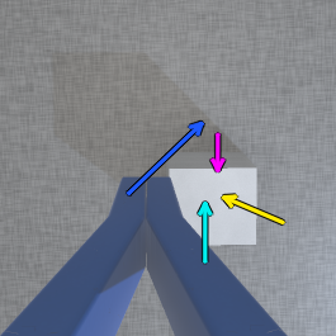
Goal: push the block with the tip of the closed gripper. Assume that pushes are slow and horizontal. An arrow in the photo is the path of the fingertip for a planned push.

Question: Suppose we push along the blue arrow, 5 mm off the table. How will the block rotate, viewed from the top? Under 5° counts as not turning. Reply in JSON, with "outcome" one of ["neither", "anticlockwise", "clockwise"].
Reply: {"outcome": "clockwise"}
